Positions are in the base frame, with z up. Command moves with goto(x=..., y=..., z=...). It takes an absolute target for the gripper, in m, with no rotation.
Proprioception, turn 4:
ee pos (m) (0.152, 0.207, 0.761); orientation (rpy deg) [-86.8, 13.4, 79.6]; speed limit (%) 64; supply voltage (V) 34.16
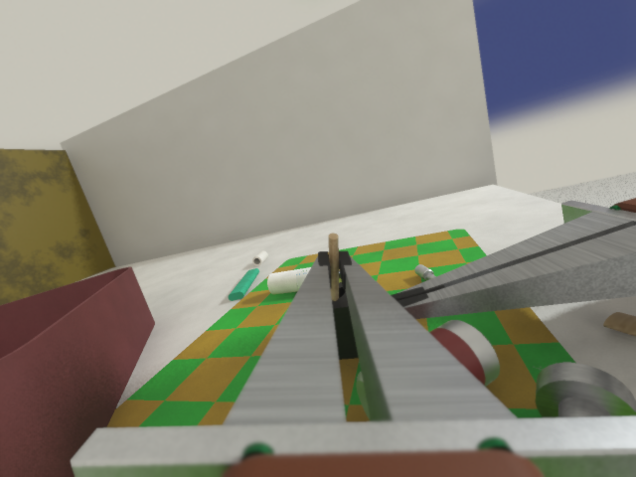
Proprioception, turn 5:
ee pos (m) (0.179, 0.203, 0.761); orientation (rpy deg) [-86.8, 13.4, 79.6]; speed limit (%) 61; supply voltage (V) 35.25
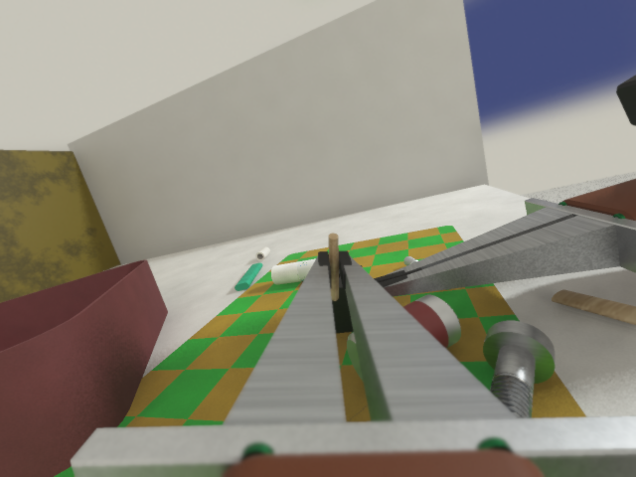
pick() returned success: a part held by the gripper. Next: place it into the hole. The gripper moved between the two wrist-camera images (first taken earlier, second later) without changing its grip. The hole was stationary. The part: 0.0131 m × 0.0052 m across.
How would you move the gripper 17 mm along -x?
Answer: goto(x=0.162, y=0.203, z=0.761)

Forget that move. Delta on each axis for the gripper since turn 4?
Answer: (0.027, -0.004, 0.000)

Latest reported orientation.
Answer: [-86.8, 13.4, 79.6]
